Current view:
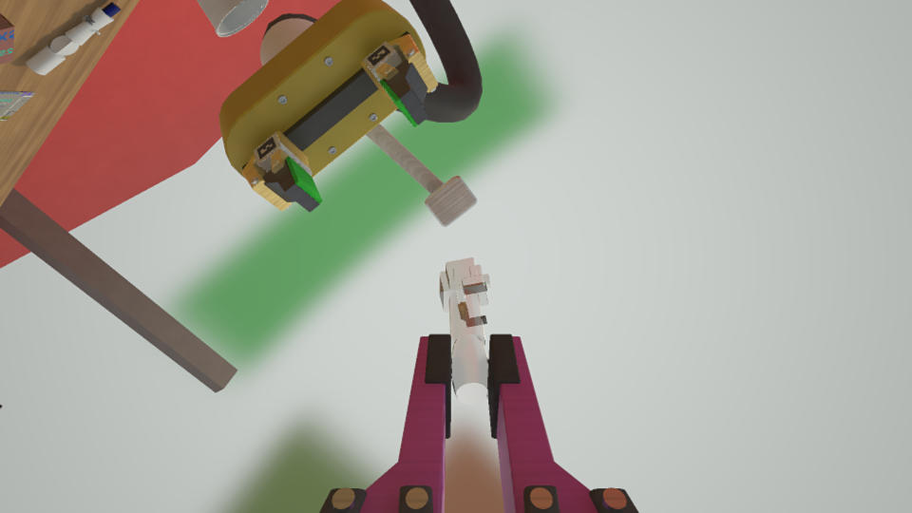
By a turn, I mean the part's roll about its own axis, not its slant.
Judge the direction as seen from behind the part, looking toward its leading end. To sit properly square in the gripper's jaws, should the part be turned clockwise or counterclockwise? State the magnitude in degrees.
Clockwise, 11°
